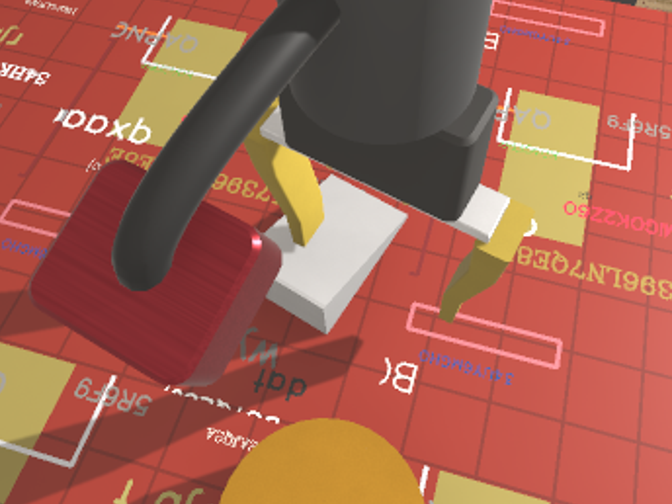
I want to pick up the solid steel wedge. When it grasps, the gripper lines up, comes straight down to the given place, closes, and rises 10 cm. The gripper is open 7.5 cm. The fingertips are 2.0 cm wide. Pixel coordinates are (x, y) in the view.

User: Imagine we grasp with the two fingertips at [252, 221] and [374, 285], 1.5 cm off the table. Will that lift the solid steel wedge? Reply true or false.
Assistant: true
